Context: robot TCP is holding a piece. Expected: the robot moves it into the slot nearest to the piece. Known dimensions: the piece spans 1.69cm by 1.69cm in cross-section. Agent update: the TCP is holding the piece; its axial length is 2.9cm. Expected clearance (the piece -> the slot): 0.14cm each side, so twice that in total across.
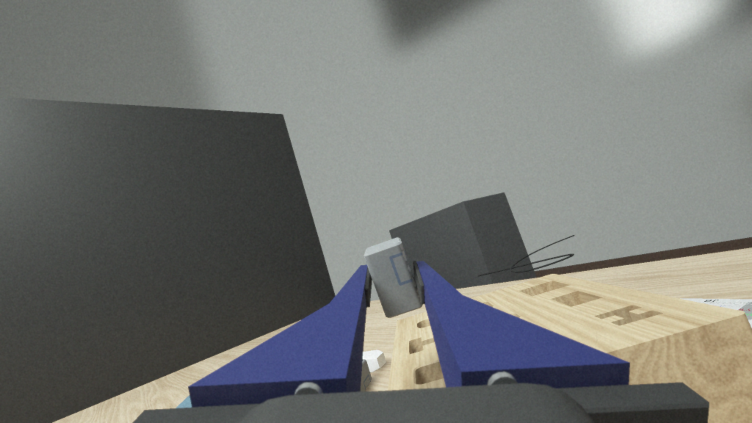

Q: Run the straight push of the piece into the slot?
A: Not yet. Swing the piece's top 10° away from the viewer, pivoting on its tip. Shift the piece 5.1 mm to the right and 4.3 mm away from the viewer. Then guide it straight in.

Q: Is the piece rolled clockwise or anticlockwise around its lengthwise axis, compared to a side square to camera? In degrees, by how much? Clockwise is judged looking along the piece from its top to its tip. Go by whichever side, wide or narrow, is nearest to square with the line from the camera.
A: Clockwise, 4°
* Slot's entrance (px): x=436, y=369
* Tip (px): x=404, y=306
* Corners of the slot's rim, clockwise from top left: x=414, y=367, x=454, y=355, x=461, y=372, x=415, y=385
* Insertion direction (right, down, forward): [0.30, 0.94, -0.14]
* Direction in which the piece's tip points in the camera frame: [0.34, 0.94, 0.04]

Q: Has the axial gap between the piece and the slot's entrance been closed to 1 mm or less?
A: No
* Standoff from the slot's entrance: 30.6 mm
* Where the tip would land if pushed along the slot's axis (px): x=426, y=376
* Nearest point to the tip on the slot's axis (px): x=414, y=301
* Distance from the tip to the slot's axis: 6.7 mm
